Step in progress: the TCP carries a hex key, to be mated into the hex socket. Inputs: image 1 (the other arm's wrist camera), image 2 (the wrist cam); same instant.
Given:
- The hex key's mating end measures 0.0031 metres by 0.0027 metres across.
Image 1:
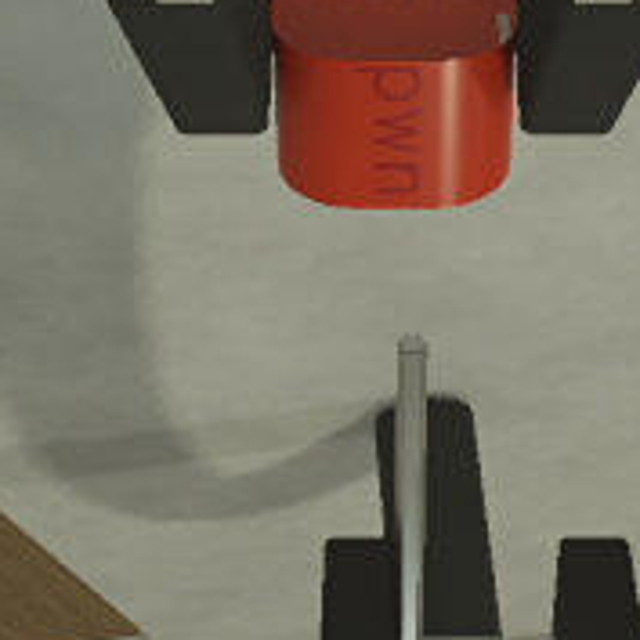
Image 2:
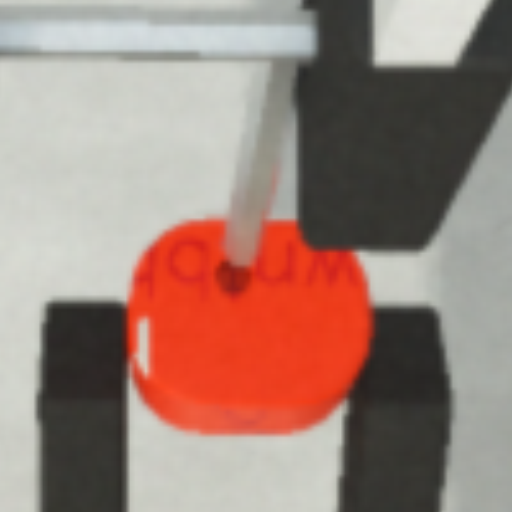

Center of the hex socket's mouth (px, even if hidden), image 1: (409, 133)
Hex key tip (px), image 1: (412, 342)
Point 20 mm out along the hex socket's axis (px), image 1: (408, 292)
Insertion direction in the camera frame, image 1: [0.00, -0.84, -0.54]
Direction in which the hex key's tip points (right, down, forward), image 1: [0.00, -0.84, -0.54]
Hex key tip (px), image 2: (241, 249)
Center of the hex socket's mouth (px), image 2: (233, 275)
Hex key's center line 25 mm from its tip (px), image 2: (260, 159)
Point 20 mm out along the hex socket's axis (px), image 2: (244, 218)
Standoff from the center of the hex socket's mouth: 23.6 mm
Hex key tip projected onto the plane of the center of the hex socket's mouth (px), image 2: (229, 313)
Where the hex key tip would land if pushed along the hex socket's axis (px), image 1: (414, 156)

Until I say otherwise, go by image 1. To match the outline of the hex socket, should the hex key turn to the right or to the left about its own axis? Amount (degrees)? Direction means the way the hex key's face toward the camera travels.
Hard to tell from this view: somewhere between 8 degrees left and 27 degrees right. A closer look or another angle would help.

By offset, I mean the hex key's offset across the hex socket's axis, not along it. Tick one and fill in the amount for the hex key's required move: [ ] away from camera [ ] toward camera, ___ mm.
Away from camera, 3.5 mm

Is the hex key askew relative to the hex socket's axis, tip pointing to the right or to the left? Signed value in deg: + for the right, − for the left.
0

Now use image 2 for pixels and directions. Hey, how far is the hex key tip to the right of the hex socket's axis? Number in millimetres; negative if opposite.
-0.4

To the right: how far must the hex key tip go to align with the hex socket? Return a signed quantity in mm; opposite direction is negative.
0.4
